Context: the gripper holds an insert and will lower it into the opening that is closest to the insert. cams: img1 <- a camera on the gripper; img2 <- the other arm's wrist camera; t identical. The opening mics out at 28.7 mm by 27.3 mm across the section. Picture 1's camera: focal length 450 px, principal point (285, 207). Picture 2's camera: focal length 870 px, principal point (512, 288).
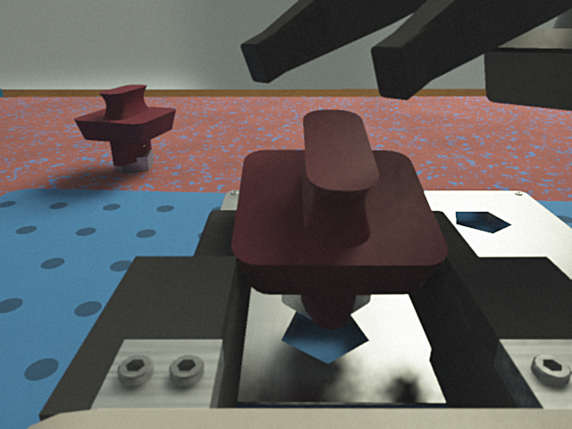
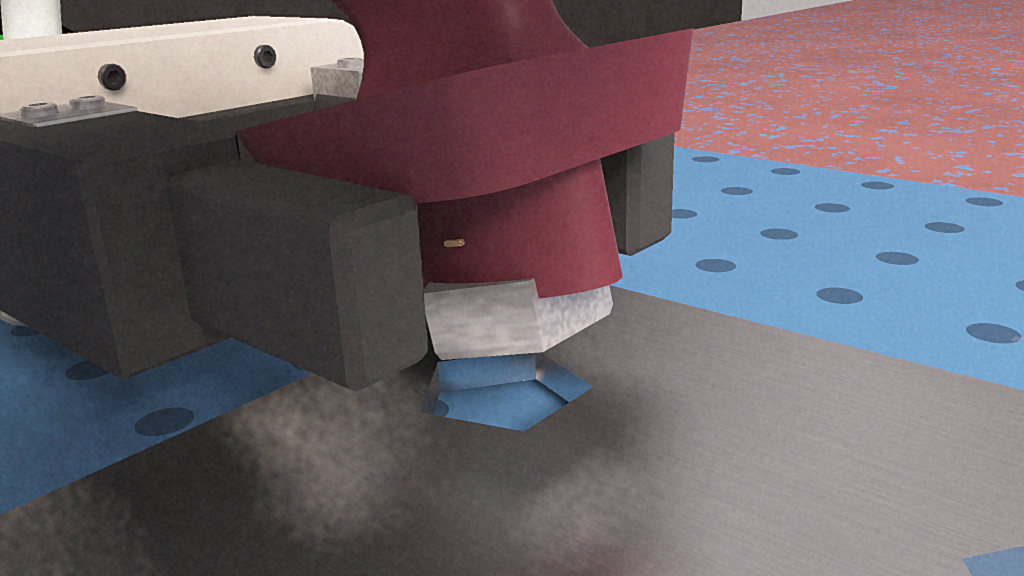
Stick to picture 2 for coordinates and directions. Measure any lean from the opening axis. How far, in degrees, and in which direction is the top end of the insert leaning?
10° to the left
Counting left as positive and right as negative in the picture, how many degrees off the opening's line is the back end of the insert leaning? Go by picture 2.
10°
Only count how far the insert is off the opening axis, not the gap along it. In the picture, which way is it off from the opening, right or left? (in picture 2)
right
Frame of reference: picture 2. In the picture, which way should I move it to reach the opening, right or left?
left
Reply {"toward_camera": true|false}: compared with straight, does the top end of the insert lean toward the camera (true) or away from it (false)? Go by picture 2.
{"toward_camera": false}
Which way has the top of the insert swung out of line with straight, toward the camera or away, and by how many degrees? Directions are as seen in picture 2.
Away from the camera, 9°
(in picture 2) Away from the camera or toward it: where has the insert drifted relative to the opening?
Toward it
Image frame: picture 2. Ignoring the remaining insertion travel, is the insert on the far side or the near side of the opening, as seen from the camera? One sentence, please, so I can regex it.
It is on the near side.
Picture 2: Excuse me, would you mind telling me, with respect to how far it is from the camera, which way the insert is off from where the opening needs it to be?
Too near the camera
